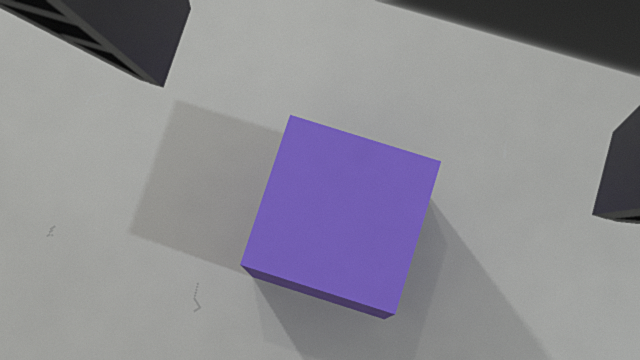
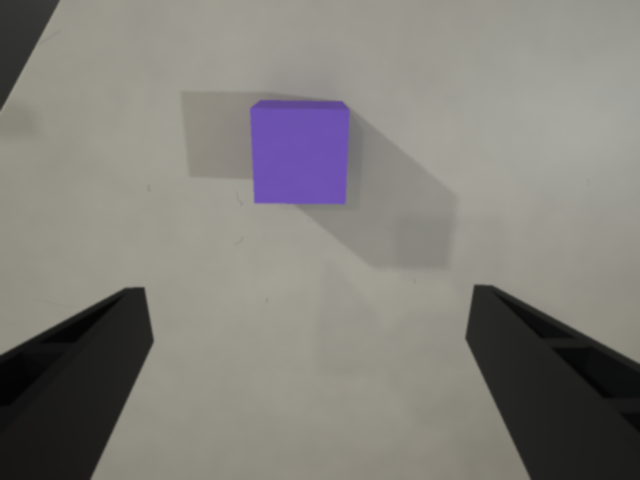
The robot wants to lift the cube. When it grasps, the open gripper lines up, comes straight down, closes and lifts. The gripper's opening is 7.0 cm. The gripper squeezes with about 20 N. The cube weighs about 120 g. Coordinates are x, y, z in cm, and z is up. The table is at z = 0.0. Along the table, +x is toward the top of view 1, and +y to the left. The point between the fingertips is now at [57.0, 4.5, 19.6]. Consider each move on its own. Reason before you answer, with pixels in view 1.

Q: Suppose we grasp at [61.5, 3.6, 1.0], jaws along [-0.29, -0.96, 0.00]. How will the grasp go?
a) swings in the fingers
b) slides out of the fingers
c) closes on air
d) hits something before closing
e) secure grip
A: Open fingertips: [284, 94] and [466, 147]
Their height above the table: 1.0 cm
Way in: clear.
Between the pads: nothing. They close 1.0 cm to the side of it.
Answer: c

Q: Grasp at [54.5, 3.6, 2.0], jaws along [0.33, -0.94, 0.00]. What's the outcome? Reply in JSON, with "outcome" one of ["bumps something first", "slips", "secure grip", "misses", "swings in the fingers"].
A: Open fingertips: [282, 348] and [474, 280]
Their height above the table: 2.0 cm
Way in: clear.
The fingers overlap it by 3.0 cm from their tips.
They meet a corner or a slope.
That's too steep for friction to hold.
Answer: {"outcome": "slips"}

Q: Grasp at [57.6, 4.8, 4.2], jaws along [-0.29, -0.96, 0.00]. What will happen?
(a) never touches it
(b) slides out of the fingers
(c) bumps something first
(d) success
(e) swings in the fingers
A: Open fingertips: [243, 182] and [449, 245]
Their height above the table: 4.2 cm
Way in: clear.
The fingers overlap it by 0.9 cm from their tips.
Width at the pads: 5.0 cm
Once gripped, the pads press on it head-on.
Weight: about 120 g
Center of mass: [340, 223], 0.1 cm horizontally from the middle of where it's gripped
The pads can hold that.
Answer: d

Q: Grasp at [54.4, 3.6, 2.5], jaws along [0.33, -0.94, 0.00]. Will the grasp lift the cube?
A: Open fingertips: [281, 350] and [476, 281]
Their height above the table: 2.5 cm
Way in: clear.
The fingers overlap it by 2.5 cm from their tips.
They meet a corner or a slope.
That's too steep for friction to hold.
Answer: No

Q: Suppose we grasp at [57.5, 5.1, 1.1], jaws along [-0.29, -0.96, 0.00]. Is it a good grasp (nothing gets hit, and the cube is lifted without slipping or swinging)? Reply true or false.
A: Open fingertips: [242, 200] and [428, 257]
Their height above the table: 1.1 cm
Way in: clear.
The fingers overlap it by 4.0 cm from their tips.
Width at the pads: 5.0 cm
Once gripped, the pads press on it head-on.
Weight: about 120 g
Center of mass: [340, 223], 0.1 cm horizontally from the middle of where it's gripped
The pads can hold that.
Answer: true

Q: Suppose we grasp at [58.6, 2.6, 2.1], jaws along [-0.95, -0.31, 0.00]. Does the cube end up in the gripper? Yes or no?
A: Open fingertips: [373, 104] and [439, 291]
Their height above the table: 2.1 cm
Way in: clear.
The fingers overlap it by 3.0 cm from their tips.
They meet a corner or a slope.
That's too steep for friction to hold.
Answer: No
